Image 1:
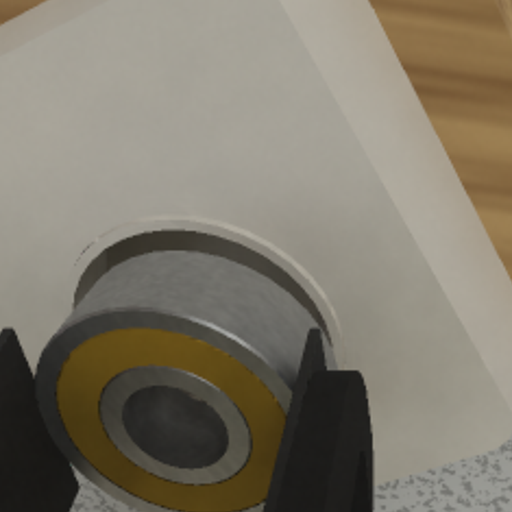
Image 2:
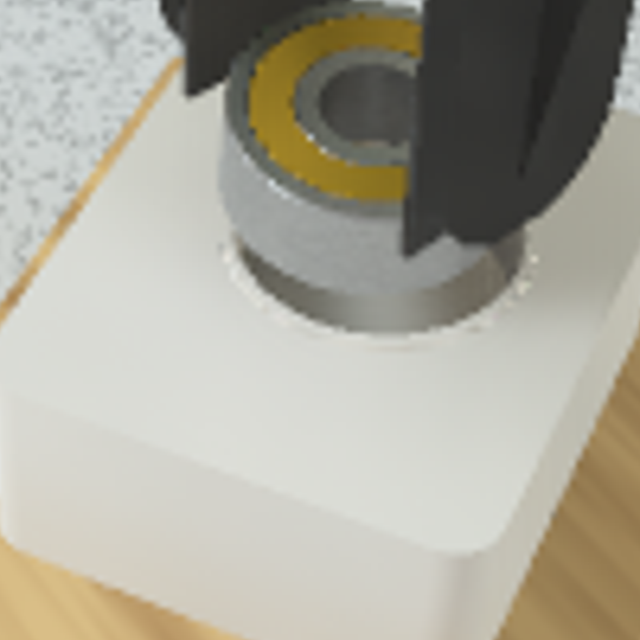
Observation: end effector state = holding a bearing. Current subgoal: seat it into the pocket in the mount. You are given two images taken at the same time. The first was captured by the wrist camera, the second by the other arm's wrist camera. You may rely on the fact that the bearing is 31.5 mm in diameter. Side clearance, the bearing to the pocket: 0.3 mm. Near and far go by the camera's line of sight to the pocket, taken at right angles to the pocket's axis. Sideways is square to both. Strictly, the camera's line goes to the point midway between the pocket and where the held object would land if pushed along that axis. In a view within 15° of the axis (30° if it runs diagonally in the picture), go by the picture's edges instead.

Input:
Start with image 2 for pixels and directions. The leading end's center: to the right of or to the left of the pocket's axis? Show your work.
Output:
Leading end at (364, 182), pocket at (378, 225)
Gap along the axis ≈ 5.3 mm
Pushed straight in, it lands at (360, 216)
Its miss has a component of 19.3 px to the left
Scale that way ≈ 9.21 px/mm
Offset = 19.3 / 9.21 = 2.1 mm
Answer: Left
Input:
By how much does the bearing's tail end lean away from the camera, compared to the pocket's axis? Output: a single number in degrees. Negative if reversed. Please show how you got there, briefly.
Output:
Leading end at (364, 182)
10 mm back along its center line: (373, 117)
If it were straight, that would be at (371, 113)
The difference has a component of 3.8 px nearer to the camera
At about 6.57 px/mm, that's 3.8 / 6.57 = 0.6 mm
Its tail end leans asin(0.6 / 10) = 3° that way, so its leading end points further from the camera
Answer: -3
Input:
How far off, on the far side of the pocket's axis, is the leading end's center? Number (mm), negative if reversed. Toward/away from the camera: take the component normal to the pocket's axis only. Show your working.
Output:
Image 2: leading end at (364, 182), pocket at (378, 225)
Image 1: leading end at (210, 366), pocket at (204, 344)
Let g be the gap along the axis, d the offset away from image 2's camera, and s the offset to the right in image 2
s ≈ -2.1 mm
In image 2 it looks 4.5 mm out along the axis: 0.7 g + 0.71 d = 4.5
In image 1 it looks 1.7 mm across the axis (right is positive): 0.95 d - 0.31 s = 1.7
Solving: g = 5.3 mm, d = 1.1 mm
Answer: 1.1
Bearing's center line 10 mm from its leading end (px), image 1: (181, 418)
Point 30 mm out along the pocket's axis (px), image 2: (403, 13)
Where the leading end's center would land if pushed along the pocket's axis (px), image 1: (222, 341)
